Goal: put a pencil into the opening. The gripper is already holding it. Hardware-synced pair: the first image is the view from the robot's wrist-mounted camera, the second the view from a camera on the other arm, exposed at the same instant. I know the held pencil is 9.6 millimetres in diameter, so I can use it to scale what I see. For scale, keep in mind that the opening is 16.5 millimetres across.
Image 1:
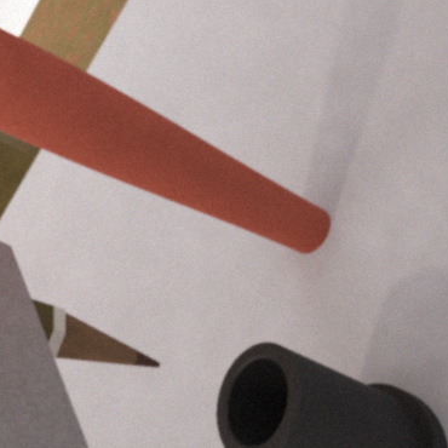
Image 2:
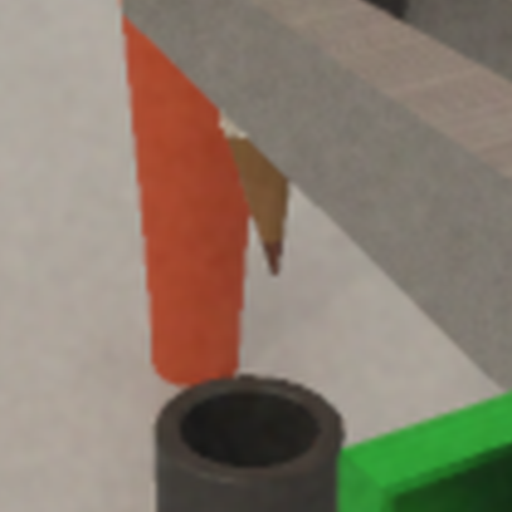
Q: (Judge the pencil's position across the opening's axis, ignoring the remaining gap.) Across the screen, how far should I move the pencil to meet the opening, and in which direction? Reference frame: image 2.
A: 2.6 mm to the left
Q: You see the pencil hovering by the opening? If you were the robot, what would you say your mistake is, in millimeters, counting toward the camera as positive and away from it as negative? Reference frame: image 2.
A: +3.1 mm
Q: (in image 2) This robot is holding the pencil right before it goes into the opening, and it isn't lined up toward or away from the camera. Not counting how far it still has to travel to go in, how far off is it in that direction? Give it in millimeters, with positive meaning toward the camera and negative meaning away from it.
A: +3.1 mm
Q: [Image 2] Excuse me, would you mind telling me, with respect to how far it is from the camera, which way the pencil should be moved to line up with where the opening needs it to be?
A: Farther from the camera
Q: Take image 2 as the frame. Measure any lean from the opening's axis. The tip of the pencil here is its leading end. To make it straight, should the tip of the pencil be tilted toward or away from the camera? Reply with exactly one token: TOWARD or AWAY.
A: TOWARD
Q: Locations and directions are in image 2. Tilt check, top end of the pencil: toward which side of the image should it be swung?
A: Right
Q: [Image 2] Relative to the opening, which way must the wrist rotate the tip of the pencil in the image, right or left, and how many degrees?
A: Left, 6 degrees
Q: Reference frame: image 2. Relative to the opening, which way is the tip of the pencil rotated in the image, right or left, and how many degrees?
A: Right, 6 degrees
